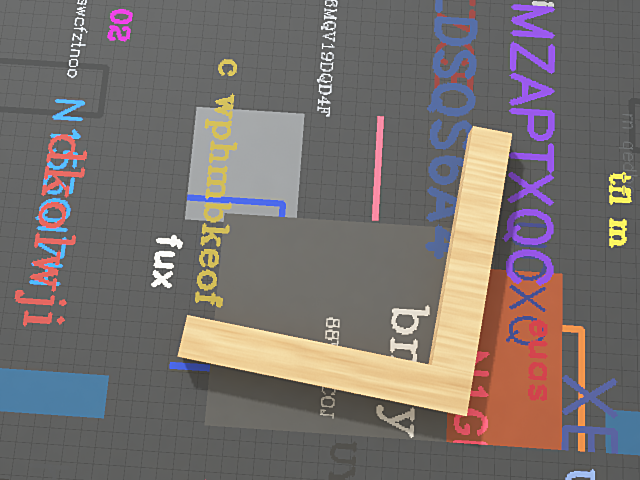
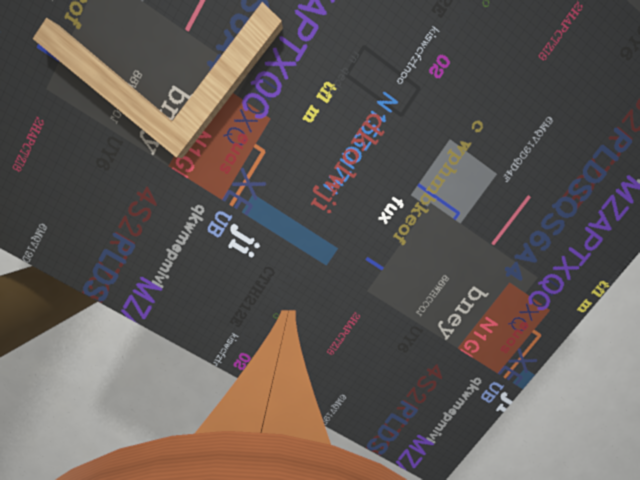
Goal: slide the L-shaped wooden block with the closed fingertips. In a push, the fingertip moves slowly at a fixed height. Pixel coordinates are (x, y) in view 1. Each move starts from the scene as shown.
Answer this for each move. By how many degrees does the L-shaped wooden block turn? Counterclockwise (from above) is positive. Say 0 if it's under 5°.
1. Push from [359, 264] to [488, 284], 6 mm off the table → -8
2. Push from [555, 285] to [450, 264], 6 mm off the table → 10
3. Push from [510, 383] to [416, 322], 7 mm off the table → 0
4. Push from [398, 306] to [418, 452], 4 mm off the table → 0
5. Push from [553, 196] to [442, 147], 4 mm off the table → 18
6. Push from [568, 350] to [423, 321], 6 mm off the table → 0
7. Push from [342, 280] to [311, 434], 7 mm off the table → 18
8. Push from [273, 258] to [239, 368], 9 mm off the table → 14
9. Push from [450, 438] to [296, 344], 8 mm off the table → -11
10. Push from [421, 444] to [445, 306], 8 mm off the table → 26
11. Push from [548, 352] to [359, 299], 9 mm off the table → 0
